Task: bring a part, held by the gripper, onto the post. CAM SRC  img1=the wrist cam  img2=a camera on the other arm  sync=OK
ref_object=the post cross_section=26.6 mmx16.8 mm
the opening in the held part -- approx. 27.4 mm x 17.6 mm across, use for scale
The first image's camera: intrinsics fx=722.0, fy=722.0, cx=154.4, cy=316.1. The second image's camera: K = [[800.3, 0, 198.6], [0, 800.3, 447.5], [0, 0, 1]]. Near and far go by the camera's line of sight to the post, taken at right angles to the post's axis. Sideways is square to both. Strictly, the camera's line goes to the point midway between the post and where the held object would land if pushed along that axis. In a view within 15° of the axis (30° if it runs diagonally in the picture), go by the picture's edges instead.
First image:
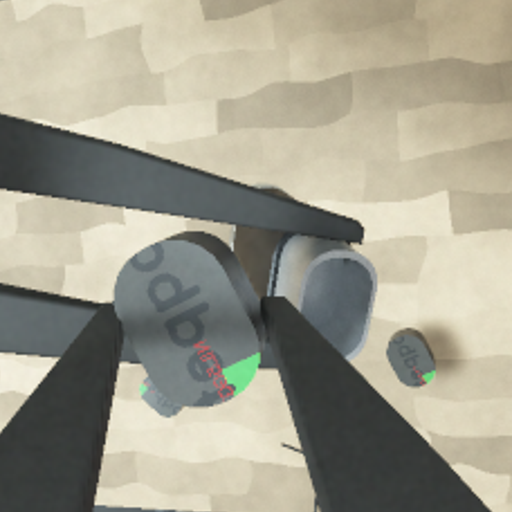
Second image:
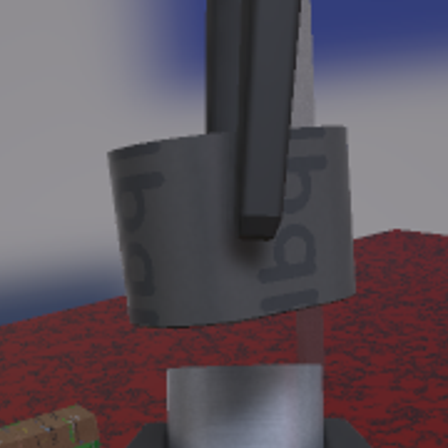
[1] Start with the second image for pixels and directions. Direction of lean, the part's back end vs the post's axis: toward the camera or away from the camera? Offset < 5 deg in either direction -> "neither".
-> Toward
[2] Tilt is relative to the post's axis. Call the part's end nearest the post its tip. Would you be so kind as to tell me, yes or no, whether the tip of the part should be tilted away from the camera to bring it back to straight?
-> No
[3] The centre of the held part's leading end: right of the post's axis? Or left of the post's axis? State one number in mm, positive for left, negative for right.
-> -0.3
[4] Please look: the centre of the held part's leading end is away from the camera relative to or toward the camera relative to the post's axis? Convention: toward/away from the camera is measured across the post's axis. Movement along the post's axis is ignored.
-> Toward
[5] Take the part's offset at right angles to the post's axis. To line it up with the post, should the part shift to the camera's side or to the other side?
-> the other side
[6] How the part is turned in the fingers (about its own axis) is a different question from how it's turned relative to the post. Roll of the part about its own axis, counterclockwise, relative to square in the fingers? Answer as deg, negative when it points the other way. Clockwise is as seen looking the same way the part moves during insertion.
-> +26
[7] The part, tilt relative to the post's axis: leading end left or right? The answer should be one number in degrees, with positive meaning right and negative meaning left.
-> +4
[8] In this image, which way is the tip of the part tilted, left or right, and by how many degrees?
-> Right, 4 degrees
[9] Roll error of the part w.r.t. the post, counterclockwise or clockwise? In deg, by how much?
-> 35 deg counterclockwise
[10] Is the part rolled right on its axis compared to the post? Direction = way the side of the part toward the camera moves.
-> Yes
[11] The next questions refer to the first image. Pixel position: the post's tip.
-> (334, 309)
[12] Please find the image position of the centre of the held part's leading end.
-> (203, 304)
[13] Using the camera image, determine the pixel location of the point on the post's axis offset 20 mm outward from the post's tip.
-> (361, 339)
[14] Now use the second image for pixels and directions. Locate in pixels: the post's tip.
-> (244, 368)
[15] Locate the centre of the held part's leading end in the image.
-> (244, 307)
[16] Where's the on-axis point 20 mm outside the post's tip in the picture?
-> (241, 250)
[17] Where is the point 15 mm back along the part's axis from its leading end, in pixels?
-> (233, 191)
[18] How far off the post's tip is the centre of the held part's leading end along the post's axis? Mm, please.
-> 6.4 mm
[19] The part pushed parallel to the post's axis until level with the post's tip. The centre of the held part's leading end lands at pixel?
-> (245, 356)
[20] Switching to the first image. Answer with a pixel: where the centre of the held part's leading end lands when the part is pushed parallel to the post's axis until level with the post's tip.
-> (200, 296)
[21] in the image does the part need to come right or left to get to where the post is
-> right
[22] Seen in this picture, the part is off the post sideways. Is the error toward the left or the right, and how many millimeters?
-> Toward the left, 23.3 mm
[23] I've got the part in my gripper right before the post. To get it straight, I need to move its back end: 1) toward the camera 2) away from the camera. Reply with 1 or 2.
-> 2
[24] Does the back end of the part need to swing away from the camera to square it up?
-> Yes
